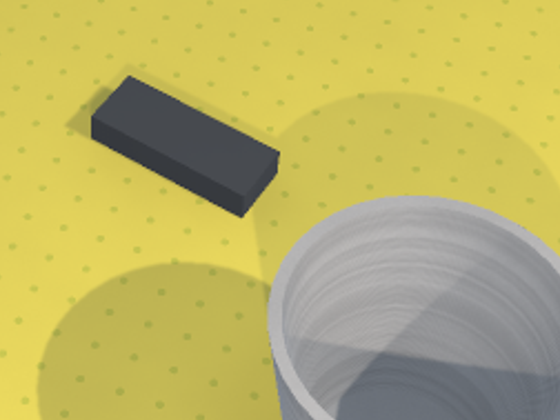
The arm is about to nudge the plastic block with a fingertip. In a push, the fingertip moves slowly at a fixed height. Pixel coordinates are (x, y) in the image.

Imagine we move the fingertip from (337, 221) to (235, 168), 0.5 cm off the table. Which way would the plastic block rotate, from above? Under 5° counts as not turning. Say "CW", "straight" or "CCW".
straight

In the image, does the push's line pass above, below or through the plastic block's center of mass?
Through it

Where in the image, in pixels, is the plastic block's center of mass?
(183, 145)

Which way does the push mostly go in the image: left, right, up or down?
left
